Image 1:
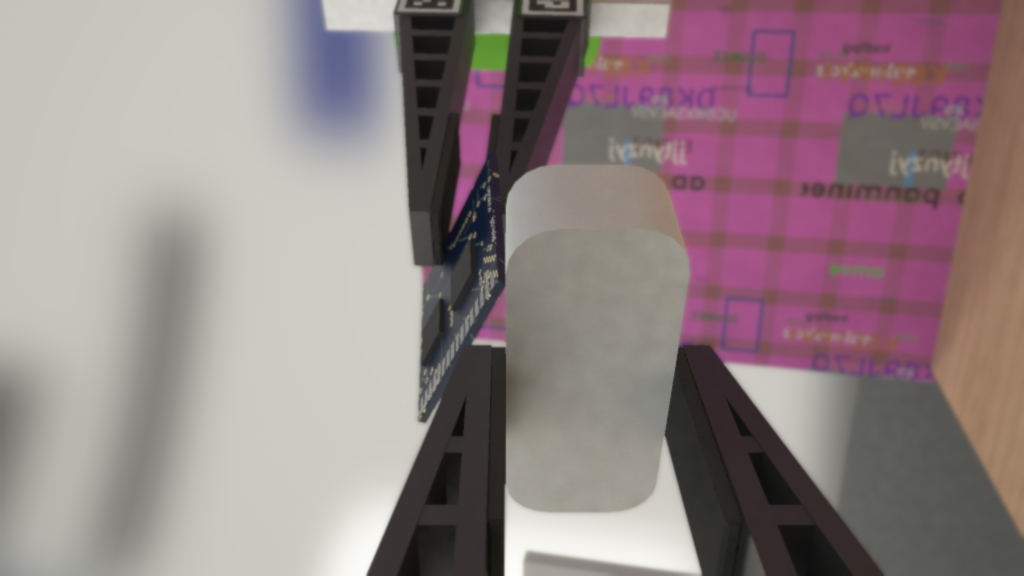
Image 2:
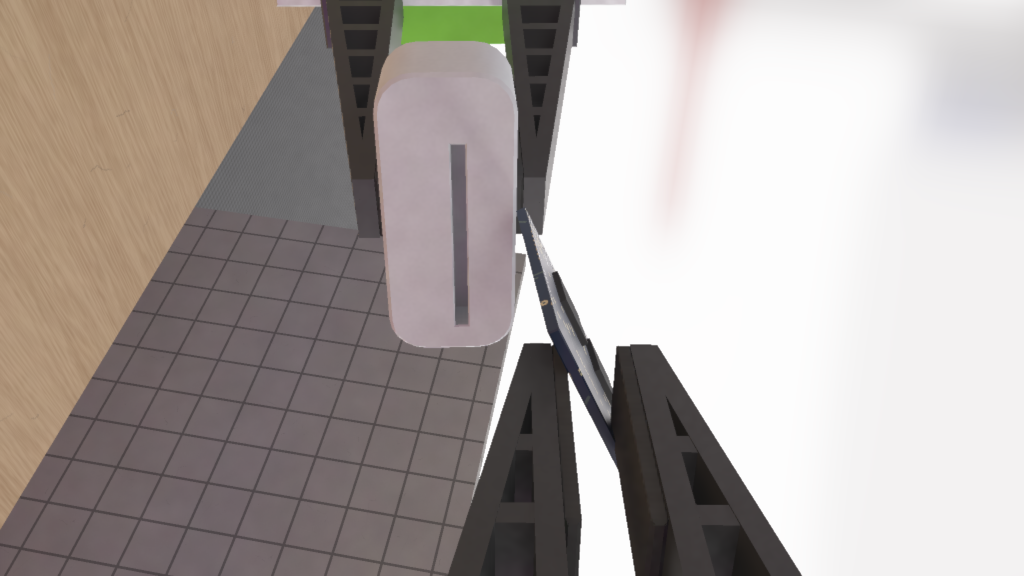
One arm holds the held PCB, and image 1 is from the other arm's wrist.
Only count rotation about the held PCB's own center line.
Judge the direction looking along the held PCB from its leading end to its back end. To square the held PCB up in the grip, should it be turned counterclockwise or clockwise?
counterclockwise

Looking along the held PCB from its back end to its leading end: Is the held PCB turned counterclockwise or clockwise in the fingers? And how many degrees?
counterclockwise, 24°

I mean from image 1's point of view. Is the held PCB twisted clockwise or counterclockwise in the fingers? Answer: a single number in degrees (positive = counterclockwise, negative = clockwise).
-24
